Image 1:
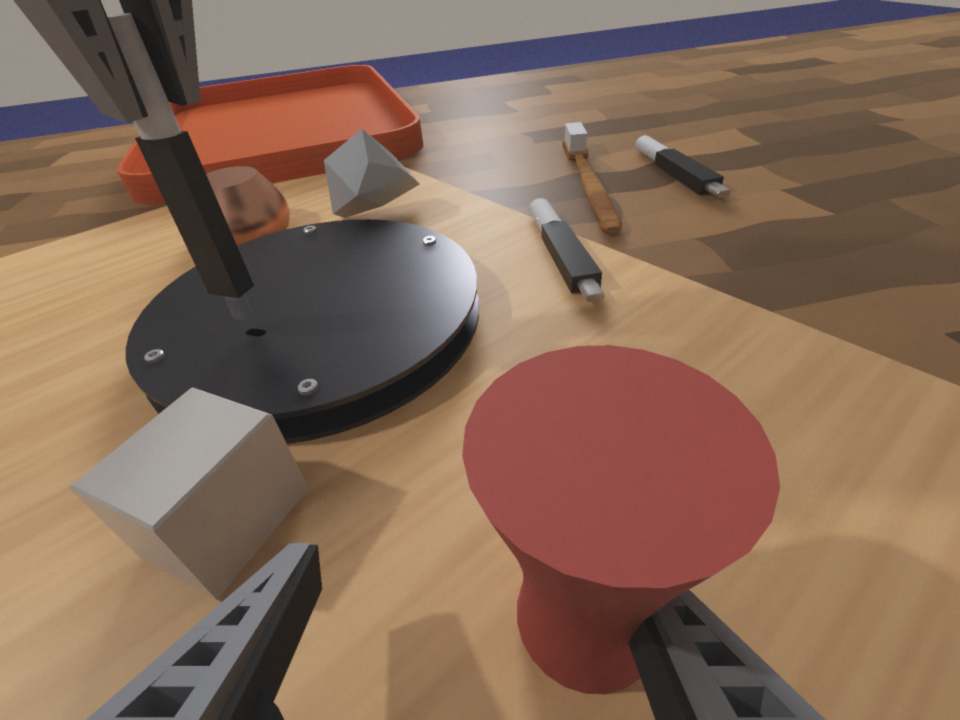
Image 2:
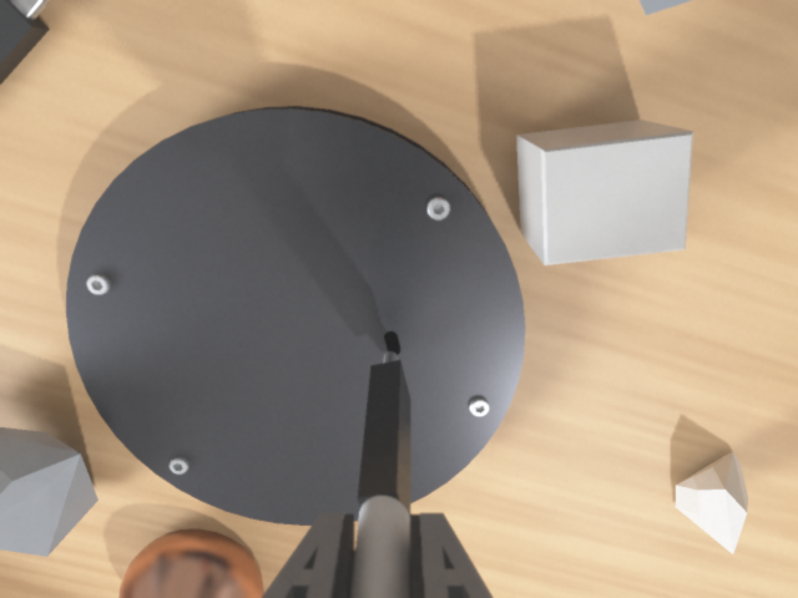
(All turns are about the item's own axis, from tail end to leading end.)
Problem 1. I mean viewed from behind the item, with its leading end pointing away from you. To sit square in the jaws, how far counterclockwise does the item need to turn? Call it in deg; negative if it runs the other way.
-13

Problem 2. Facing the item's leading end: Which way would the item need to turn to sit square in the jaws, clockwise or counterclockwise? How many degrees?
13° counterclockwise

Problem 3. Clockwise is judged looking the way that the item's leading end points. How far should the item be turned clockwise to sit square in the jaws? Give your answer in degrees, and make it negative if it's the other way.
13

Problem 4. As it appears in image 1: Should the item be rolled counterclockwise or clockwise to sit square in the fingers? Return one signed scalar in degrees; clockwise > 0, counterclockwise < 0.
13
